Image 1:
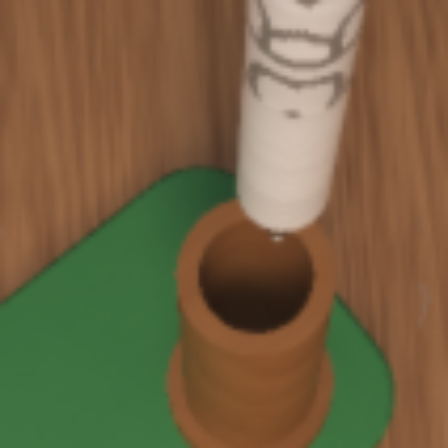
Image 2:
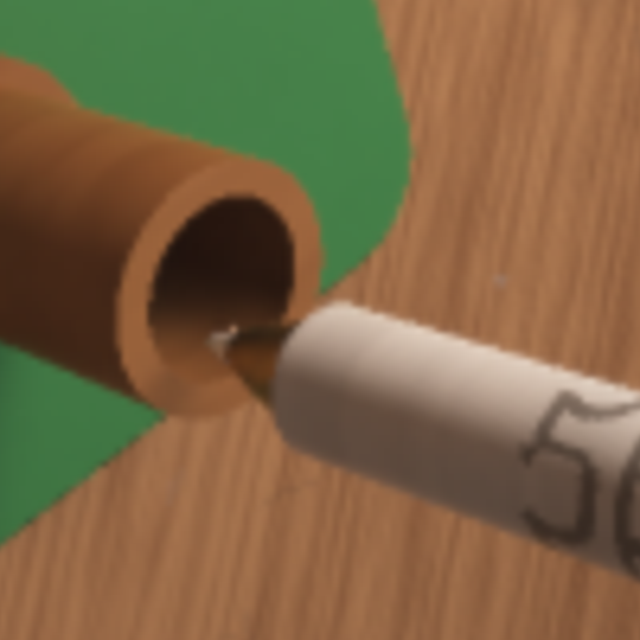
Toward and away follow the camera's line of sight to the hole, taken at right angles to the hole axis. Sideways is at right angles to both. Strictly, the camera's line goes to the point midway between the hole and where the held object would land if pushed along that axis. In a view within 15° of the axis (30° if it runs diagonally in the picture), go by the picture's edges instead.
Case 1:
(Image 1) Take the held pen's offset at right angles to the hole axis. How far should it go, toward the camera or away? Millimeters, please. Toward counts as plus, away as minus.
+3.0 mm
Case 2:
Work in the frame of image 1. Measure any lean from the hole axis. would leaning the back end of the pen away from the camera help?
yes
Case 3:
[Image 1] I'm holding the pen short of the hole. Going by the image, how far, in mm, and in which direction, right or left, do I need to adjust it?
1.8 mm, left
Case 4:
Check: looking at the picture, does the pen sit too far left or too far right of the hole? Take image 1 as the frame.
Too far right
